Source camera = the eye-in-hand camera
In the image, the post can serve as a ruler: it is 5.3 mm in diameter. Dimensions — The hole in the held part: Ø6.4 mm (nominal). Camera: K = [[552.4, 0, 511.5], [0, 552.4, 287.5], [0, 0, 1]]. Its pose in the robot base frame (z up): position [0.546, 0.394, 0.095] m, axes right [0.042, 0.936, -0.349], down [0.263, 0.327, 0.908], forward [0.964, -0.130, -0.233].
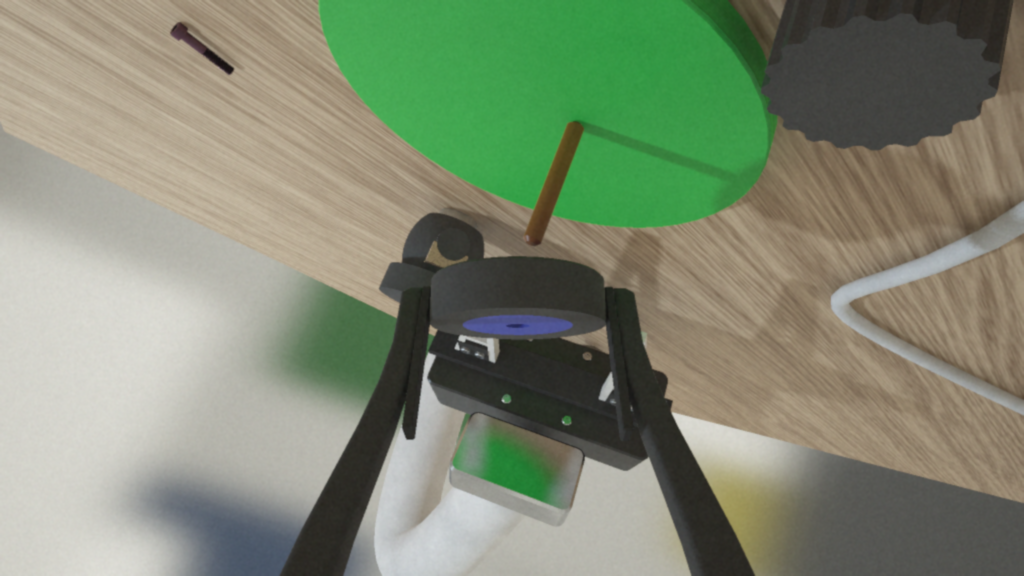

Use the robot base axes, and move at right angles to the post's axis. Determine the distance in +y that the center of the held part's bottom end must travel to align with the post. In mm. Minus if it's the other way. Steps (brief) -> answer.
Move right ≈ -0.3 mm, along [0.13, 0.99, 0.00]
Move away from the camera ≈ -3.5 mm, along [0.99, -0.13, 0.00]
y: -0.3 × 0.99 + -3.5 × -0.13 = 0.2 mm
=> 0.2
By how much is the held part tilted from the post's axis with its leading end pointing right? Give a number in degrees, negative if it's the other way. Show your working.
Leading end at (517, 280)
10 mm back along its center line: (517, 316)
If it were straight, that would be at (504, 314)
The difference has a component of 12.7 px right
At about 3.68 px/mm, that's 12.7 / 3.68 = 3.5 mm
Its rear end leans asin(3.5 / 10) = 20° that way, so its leading end points left
=> -20
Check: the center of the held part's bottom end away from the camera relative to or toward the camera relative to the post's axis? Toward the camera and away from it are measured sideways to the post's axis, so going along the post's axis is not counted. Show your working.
Leading end at (517, 280), post at (530, 243)
Gap along the axis ≈ 10.2 mm
Pushed straight on, it lands at (530, 247)
Its miss has a component of 4.0 px away from the camera
Scale that way ≈ 1.13 px/mm
Offset = 4.0 / 1.13 = 3.5 mm
=> away
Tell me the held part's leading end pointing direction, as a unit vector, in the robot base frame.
[-0.02, -0.34, -0.94]
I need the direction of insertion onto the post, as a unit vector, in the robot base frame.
[0.00, 0.00, -1.00]
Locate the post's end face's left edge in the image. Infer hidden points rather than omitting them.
(525, 241)
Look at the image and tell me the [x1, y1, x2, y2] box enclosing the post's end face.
[525, 241, 536, 246]
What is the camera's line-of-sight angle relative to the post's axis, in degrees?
72°
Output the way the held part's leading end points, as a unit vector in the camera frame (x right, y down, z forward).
[0.00, -0.97, 0.24]
